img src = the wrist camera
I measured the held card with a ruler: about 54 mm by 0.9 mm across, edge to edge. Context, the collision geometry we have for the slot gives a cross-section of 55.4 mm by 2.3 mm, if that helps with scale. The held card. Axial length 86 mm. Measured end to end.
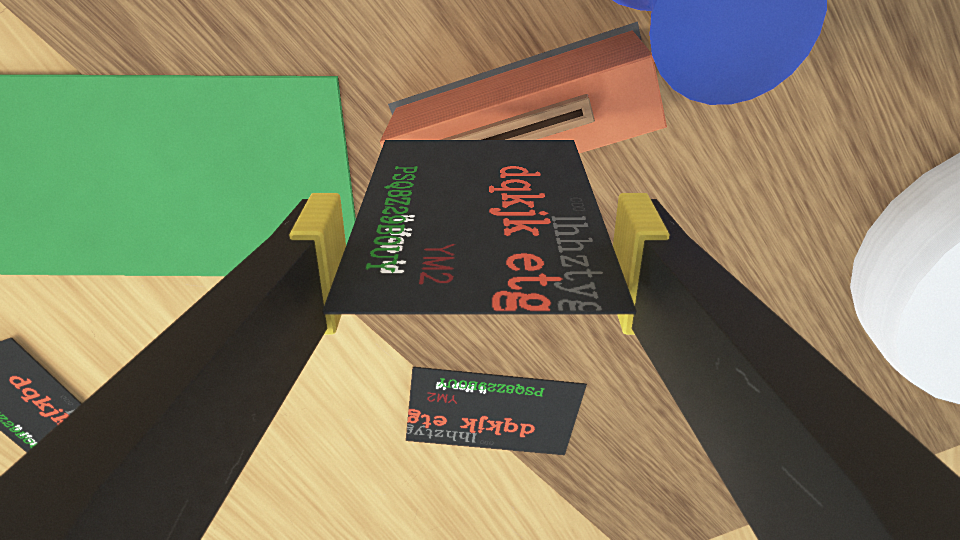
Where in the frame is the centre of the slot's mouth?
x=495, y=139

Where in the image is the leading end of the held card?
x=479, y=141

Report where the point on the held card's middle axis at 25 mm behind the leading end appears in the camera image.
x=479, y=175

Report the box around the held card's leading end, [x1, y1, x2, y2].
[389, 139, 569, 142]

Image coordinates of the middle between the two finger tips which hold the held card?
x=479, y=241

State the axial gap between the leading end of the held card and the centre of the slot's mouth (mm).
16.1

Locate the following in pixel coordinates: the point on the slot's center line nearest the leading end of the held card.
x=495, y=158

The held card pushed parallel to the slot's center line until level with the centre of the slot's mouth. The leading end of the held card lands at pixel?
x=481, y=123

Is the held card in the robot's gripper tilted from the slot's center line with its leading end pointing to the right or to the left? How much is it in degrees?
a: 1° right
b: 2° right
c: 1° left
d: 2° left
d

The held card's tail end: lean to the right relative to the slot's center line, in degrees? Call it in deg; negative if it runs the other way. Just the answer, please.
2

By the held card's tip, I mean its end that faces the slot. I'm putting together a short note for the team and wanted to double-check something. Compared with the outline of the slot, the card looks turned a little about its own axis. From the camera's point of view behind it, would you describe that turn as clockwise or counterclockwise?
Clockwise

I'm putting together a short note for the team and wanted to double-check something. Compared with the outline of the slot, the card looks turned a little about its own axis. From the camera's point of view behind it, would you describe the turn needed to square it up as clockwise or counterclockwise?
Counterclockwise

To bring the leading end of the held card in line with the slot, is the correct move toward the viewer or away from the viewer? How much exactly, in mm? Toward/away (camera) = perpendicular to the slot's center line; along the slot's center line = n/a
4.9 mm away

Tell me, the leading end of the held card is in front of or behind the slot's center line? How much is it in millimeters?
4.9 mm in front

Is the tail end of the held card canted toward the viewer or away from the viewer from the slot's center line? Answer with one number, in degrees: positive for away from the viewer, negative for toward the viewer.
0
